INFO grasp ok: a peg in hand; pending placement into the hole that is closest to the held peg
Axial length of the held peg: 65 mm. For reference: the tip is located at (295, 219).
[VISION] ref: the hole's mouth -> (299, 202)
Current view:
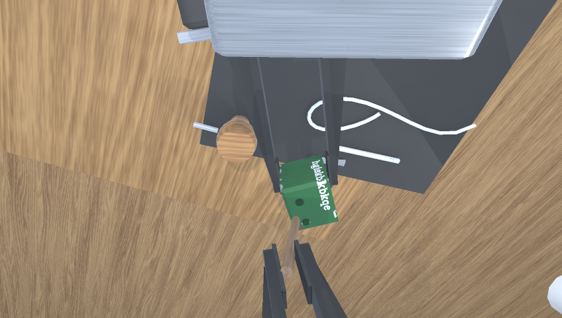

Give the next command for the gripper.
Tilt the peg's back end 4 degrees to the right and 24 degrees further from the camera, pivoting on its tip. Move the peg 3 mm to the right and 3 mm nearer to the camera. Then push it straight in.
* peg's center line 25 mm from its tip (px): (293, 234)
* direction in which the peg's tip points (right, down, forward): [0.10, -0.09, 0.99]
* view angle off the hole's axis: 37 degrees
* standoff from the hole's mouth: 12 mm
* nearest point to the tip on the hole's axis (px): (301, 215)
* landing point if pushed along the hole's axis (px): (294, 207)
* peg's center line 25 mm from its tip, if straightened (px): (299, 252)
